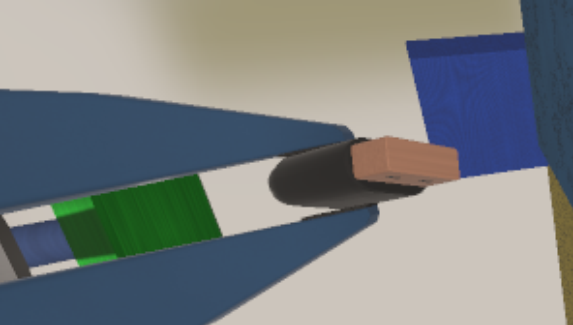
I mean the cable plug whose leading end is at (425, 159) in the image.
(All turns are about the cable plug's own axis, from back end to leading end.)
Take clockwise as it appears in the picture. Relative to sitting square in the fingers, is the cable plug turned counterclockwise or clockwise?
Clockwise
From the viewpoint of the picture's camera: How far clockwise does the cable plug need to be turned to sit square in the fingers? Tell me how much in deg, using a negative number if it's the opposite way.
-15
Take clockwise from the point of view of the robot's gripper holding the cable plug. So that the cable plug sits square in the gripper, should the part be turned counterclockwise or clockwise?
Clockwise
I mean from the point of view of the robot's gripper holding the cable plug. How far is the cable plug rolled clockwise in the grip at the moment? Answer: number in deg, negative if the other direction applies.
-15
